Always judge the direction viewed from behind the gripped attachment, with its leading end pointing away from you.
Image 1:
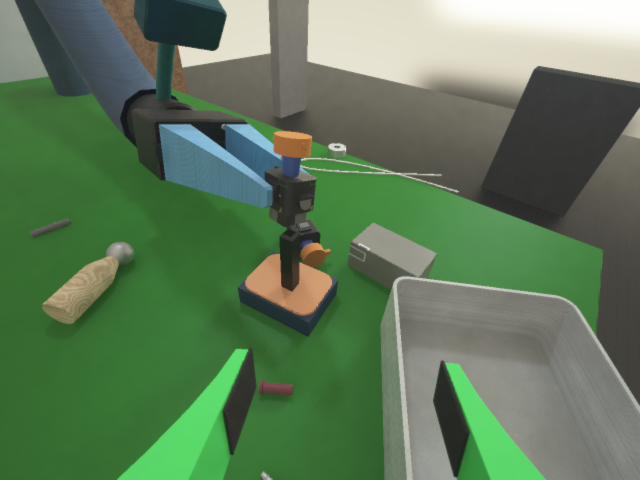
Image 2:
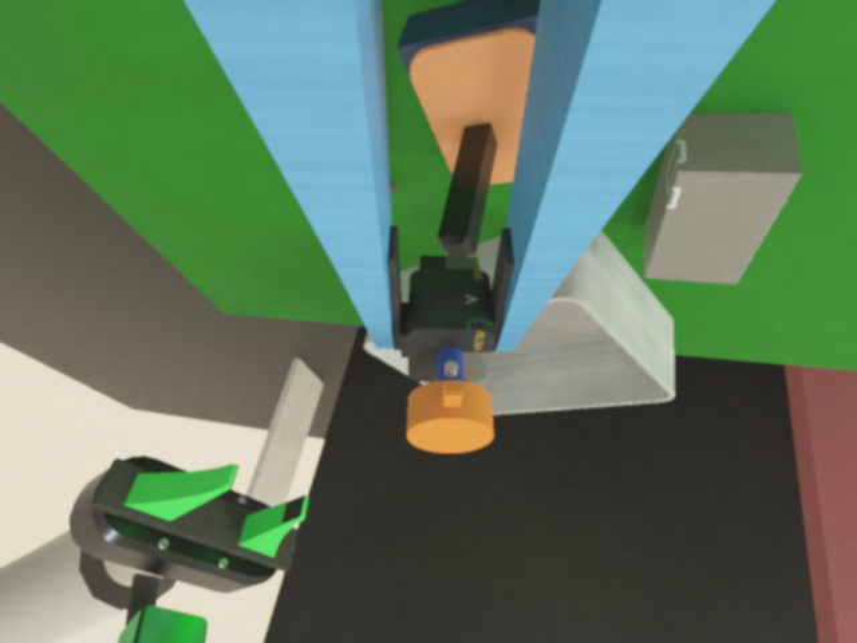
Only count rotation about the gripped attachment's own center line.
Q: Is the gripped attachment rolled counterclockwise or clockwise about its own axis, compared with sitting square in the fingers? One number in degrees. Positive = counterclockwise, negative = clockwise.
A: 0
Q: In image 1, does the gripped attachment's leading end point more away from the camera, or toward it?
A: away
